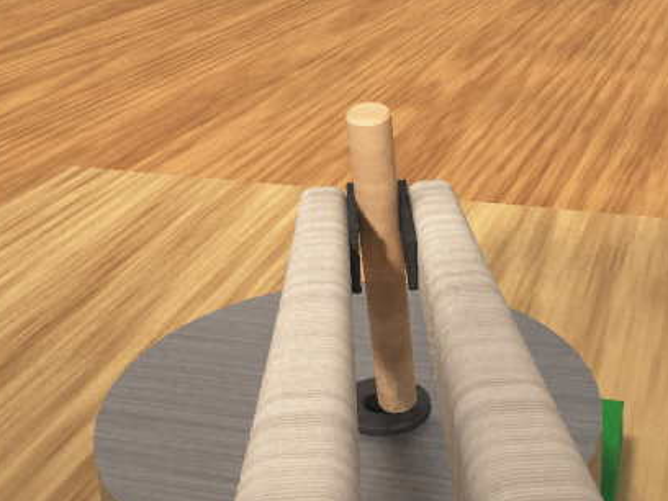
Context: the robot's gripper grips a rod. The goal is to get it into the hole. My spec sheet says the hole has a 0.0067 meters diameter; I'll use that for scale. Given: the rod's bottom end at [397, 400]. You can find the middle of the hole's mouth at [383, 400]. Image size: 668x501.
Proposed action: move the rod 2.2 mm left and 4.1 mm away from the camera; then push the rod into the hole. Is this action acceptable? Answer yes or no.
No. Tilt the rod's tail end 3° right and 12° away from the camera, pivoting on its bottom. Then make that move, and slide it straight in.
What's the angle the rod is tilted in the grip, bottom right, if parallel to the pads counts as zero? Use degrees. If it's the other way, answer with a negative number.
3
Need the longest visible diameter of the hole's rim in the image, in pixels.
40
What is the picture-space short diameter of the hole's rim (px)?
23
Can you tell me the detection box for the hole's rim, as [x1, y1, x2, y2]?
[363, 389, 404, 412]
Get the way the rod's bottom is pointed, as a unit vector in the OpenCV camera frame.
[0.09, 0.87, 0.48]
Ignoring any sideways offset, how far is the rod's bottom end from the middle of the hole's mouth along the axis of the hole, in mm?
2.6 mm
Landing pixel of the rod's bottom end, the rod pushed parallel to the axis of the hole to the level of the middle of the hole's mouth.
[398, 414]
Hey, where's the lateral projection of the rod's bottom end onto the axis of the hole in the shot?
[383, 386]
